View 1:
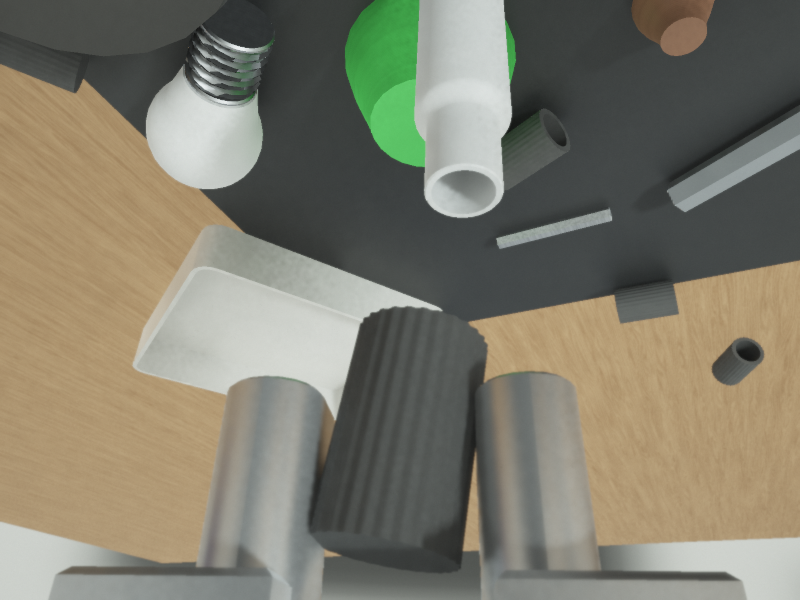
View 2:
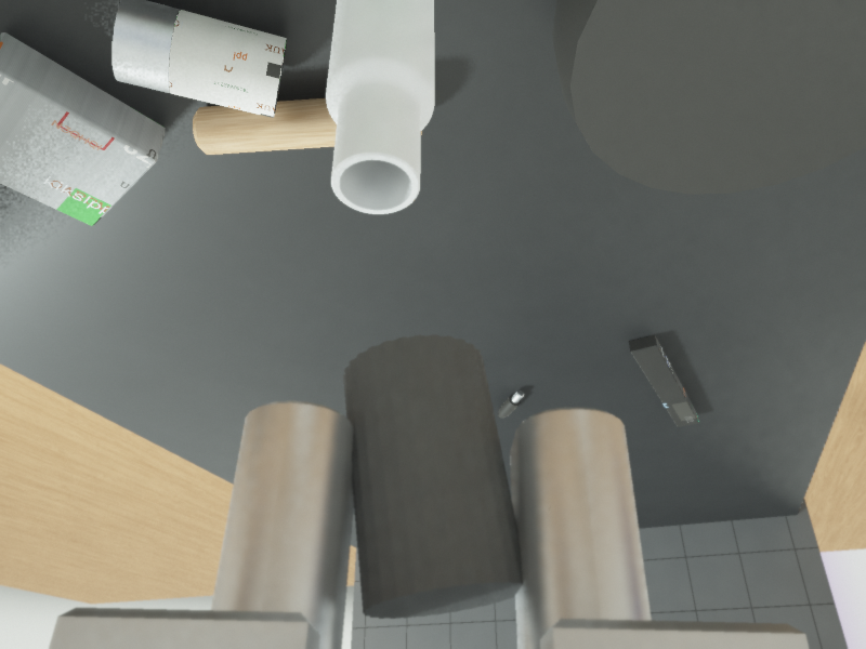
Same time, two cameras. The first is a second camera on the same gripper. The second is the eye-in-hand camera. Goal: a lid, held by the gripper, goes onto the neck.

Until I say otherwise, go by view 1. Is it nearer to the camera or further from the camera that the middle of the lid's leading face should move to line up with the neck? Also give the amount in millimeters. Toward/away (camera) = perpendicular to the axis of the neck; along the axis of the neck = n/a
further, 2.6 mm

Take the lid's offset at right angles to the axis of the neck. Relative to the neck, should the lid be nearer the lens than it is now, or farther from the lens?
Farther

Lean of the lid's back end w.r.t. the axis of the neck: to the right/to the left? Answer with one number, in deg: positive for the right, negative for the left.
-8.0

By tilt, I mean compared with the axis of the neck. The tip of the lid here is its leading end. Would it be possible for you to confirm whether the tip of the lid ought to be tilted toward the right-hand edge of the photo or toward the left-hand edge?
It ought to be tilted toward the left-hand edge.

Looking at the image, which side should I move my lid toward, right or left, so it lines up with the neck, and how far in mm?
Right, 6.6 mm

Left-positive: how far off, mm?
6.6 mm
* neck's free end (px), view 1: (463, 193)
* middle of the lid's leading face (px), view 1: (422, 341)
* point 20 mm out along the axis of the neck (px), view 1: (464, 283)
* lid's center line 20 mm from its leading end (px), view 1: (398, 468)
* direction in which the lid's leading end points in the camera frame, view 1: [0.18, -0.83, 0.52]
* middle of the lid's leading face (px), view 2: (413, 370)
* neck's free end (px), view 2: (375, 186)
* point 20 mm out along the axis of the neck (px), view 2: (370, 287)
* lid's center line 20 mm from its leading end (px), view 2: (433, 509)
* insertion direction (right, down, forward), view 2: [0.00, -0.86, 0.52]
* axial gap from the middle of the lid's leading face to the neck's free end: 32.4 mm
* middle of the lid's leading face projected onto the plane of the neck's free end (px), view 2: (416, 198)
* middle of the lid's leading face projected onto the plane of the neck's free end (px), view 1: (427, 183)

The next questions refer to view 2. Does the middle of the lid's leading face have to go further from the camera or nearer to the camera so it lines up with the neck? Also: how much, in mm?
nearer, 2.4 mm

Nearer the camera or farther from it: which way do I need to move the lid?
Nearer the camera.

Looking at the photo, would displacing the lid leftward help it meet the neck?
Yes

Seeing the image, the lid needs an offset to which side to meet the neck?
The left
